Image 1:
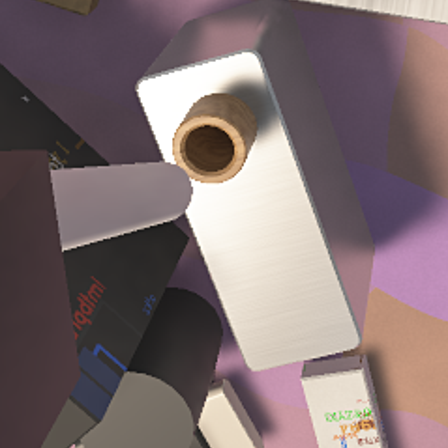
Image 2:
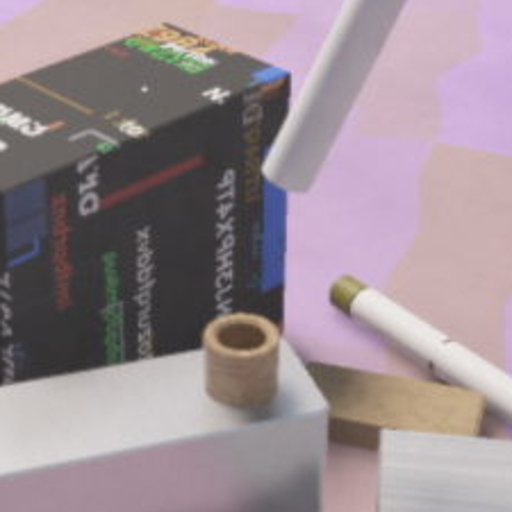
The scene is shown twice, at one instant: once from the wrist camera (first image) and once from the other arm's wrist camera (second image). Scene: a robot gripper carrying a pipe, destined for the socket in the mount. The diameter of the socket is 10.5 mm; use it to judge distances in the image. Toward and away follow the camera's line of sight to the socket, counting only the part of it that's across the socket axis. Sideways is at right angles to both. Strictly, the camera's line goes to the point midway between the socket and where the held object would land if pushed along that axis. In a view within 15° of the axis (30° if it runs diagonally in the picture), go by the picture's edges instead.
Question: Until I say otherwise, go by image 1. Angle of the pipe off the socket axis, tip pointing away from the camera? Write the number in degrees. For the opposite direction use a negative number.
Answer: +20

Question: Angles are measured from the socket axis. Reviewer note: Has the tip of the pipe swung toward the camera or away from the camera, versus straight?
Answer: The tip has swung 20° away from the camera.

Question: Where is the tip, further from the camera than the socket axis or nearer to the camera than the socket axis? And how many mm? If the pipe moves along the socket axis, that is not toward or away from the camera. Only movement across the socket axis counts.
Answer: nearer, 7.4 mm

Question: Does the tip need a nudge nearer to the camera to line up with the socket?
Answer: no

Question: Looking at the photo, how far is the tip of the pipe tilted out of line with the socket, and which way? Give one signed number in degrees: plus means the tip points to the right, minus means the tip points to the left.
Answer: 11°

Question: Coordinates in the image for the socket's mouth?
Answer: (208, 150)

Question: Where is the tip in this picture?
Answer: (163, 191)

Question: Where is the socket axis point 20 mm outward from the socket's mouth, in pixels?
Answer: (186, 192)

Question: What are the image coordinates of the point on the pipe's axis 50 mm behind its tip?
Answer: (60, 209)

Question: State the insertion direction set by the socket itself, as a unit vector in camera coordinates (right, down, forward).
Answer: [0.05, -0.30, 0.95]

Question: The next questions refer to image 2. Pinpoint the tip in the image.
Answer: (286, 178)

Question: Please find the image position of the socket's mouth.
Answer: (242, 334)

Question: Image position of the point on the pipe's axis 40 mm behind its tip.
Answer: (373, 5)

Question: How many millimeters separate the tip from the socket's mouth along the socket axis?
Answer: 36.8 mm

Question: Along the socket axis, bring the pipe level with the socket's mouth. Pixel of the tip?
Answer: (281, 335)

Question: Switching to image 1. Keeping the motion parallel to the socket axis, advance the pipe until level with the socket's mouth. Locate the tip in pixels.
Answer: (208, 113)
